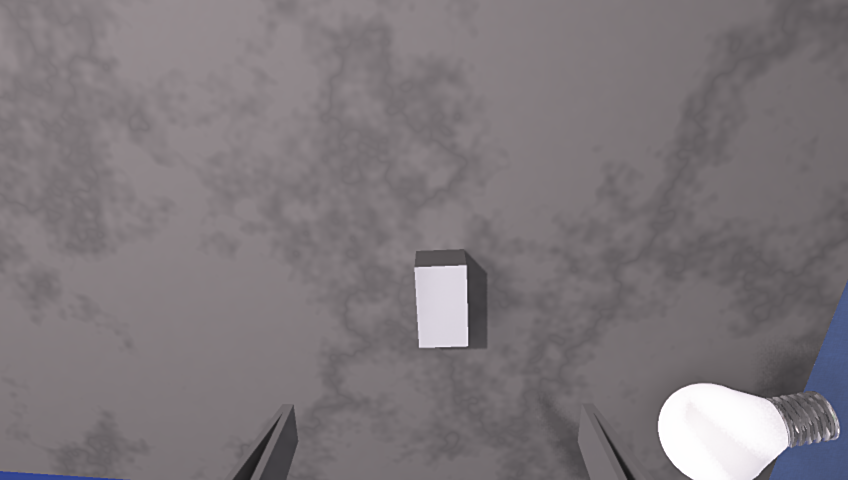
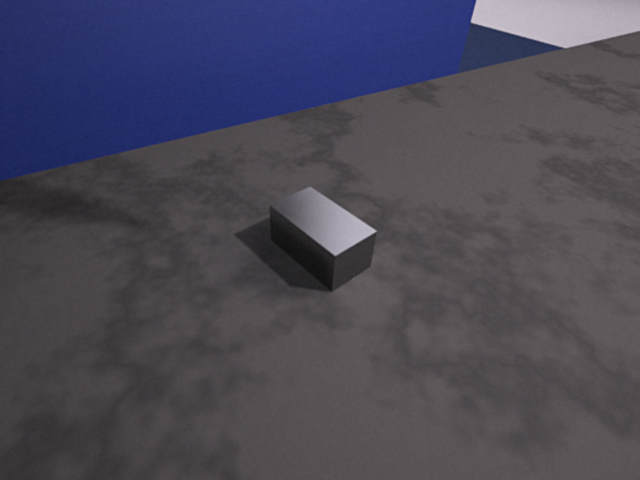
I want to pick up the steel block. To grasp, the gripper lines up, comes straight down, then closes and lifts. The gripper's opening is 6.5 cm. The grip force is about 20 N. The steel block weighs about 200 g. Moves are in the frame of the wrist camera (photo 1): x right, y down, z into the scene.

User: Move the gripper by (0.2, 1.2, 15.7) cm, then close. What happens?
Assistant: It's held firmly, and lifts cleanly.
